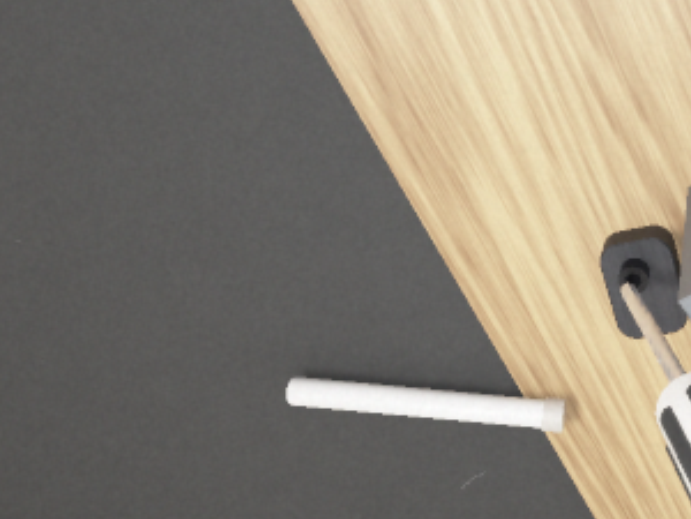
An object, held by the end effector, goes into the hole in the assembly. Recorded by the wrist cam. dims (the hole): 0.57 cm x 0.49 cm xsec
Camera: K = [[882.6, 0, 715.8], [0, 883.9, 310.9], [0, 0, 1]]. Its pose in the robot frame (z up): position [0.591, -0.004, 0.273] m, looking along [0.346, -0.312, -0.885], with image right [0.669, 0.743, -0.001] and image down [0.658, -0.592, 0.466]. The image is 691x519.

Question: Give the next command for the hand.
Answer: Swing the object's tail end 16 degrees to the left and 8 degrees further from the camera, pivoting on its leading end. Roll it 10 degrees anticlockwise, as seen from its tail end. Shift the object 1 mm to the right and 1 mm nearer to the camera. Then push it straight in.
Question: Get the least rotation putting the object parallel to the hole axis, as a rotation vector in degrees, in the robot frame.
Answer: [16, -8, 0]
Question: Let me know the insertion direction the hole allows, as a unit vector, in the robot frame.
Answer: [0.00, 0.00, -1.00]
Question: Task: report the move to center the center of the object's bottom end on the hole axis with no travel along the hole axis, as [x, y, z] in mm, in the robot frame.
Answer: [0.5, 1.3, 0.0]
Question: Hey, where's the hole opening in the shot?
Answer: (633, 280)
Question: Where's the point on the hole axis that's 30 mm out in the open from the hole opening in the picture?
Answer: (624, 326)
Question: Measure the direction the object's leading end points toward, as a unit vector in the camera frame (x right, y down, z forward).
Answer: [-0.29, -0.38, 0.88]
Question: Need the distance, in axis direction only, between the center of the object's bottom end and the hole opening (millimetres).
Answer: 5 mm
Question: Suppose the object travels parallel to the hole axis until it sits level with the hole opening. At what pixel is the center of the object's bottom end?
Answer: (629, 282)
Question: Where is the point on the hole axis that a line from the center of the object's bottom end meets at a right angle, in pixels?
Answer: (631, 287)
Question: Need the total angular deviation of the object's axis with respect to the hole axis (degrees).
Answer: 18 degrees
